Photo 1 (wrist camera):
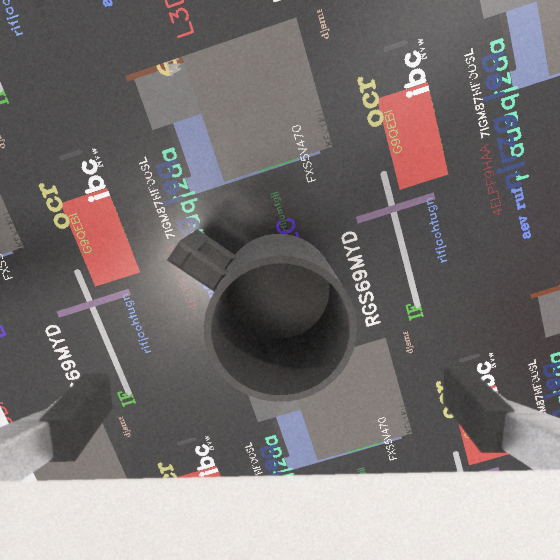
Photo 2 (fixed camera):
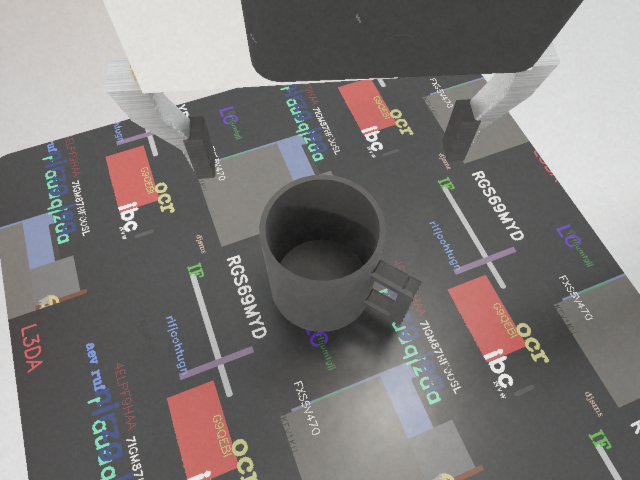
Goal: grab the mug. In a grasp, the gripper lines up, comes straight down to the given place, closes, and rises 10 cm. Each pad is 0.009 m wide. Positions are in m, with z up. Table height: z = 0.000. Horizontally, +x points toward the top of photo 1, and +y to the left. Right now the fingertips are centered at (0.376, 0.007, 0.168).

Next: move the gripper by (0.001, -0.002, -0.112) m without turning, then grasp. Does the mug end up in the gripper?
Yes.
